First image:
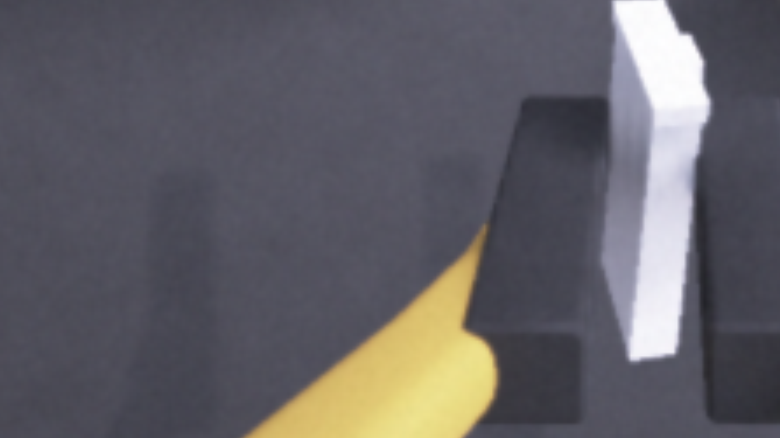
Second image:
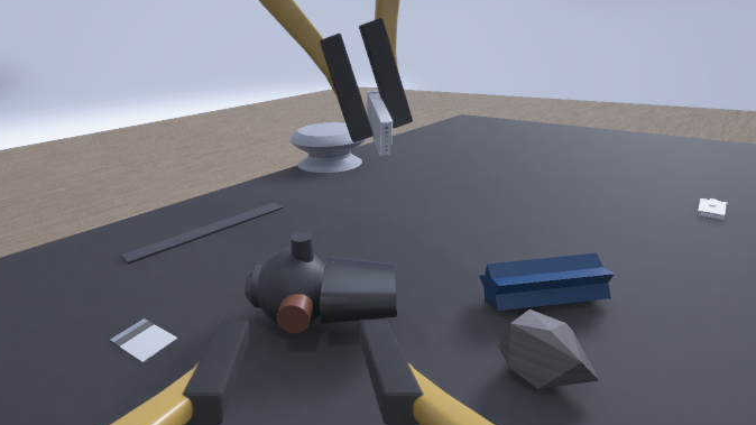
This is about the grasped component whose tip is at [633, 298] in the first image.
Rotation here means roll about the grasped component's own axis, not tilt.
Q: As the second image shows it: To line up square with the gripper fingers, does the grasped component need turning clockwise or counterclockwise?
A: Counterclockwise

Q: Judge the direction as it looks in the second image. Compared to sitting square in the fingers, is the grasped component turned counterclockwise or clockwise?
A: Clockwise

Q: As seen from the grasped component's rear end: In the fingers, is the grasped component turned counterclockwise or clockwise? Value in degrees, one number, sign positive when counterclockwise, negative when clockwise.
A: 15
